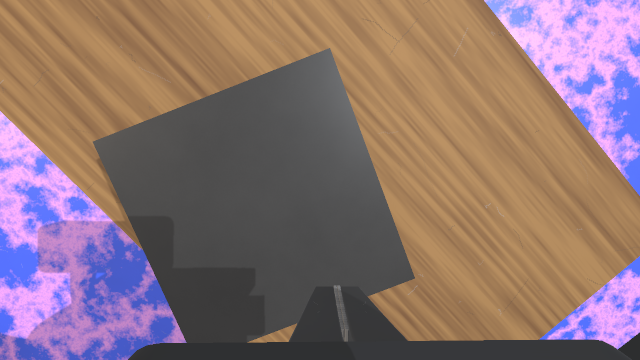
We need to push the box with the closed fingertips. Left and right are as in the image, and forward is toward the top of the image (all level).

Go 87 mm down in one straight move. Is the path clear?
Yes.
